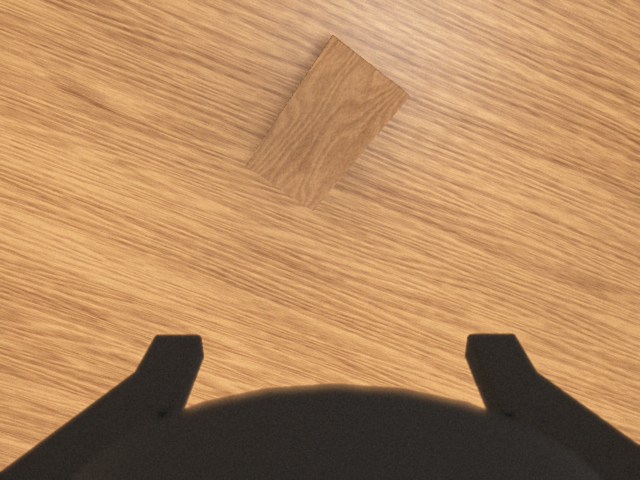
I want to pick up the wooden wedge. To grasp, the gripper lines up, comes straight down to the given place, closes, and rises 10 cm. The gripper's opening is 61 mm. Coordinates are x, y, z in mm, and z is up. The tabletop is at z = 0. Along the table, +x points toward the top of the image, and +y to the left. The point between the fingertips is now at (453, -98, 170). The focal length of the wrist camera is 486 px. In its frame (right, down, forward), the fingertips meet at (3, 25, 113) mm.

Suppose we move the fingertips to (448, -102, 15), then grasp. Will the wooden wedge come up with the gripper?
No

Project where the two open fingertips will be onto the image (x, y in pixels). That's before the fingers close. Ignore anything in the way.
(282, 176) and (397, 175)

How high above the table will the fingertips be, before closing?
15 mm

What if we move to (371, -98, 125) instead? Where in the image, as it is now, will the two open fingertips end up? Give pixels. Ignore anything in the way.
(251, 450) and (410, 450)

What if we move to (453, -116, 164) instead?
(283, 331) and (533, 330)
